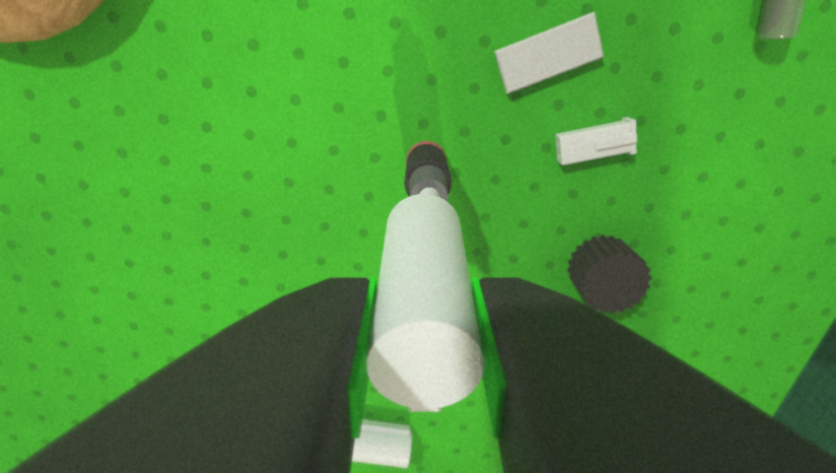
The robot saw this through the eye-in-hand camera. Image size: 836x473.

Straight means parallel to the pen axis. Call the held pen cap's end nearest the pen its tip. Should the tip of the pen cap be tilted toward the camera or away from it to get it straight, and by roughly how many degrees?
Away from the camera, 5°
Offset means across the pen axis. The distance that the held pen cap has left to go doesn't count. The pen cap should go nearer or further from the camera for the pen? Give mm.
Further, 2.4 mm.
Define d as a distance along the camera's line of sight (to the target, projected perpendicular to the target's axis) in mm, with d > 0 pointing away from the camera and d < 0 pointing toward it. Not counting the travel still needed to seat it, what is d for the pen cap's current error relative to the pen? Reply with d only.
-2.4
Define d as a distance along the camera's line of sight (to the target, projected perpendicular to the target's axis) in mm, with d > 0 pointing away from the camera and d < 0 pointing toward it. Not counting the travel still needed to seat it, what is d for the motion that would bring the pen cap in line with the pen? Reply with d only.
2.4
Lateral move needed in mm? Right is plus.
1.9 mm
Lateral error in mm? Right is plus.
-1.9 mm
